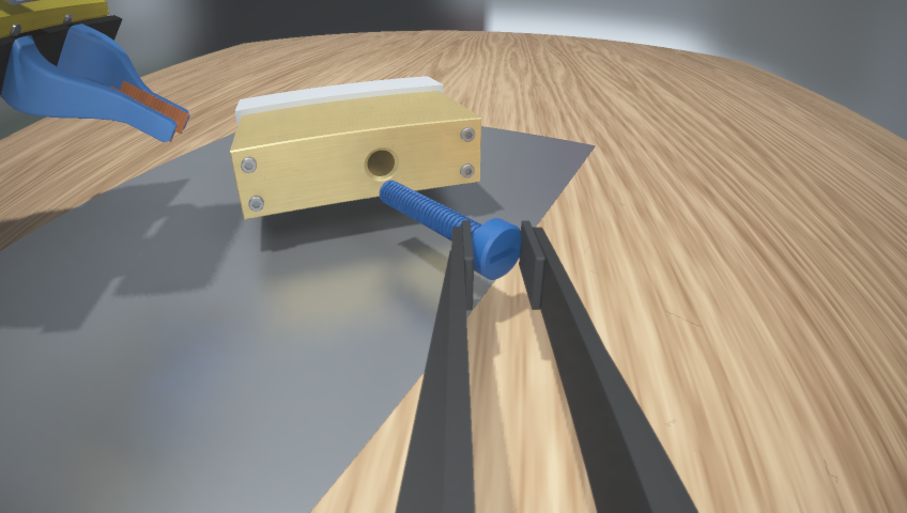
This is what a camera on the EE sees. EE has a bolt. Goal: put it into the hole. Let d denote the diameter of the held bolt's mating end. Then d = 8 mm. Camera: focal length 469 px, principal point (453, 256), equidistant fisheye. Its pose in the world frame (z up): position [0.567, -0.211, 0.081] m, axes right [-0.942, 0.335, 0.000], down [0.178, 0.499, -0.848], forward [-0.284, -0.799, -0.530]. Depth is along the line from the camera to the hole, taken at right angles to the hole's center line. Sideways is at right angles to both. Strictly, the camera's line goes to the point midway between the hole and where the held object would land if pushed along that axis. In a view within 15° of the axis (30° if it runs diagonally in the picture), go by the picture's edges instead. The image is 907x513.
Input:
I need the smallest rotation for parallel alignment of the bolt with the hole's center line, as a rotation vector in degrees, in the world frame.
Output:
[0, 0, -22]

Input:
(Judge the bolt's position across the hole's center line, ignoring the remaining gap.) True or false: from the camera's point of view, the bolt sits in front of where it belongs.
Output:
False

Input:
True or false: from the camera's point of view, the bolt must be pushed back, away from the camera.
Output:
False

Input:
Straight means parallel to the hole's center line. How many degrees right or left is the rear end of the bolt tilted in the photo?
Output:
20° right.

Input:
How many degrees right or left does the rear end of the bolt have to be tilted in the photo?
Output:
20° left.

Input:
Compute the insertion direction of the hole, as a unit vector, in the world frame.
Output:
[0.00, -1.00, 0.00]

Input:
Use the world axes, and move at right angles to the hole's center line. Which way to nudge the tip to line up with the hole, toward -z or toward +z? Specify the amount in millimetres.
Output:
5.7 mm +z

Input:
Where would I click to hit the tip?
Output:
(388, 191)

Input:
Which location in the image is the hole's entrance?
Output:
(381, 164)

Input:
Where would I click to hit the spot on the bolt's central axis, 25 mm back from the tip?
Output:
(437, 217)

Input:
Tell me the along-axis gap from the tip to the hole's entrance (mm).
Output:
10.1

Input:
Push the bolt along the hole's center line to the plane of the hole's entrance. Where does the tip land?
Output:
(382, 180)

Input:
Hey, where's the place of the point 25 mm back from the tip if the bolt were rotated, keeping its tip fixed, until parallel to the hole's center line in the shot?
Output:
(408, 225)

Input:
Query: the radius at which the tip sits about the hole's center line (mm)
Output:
5.7
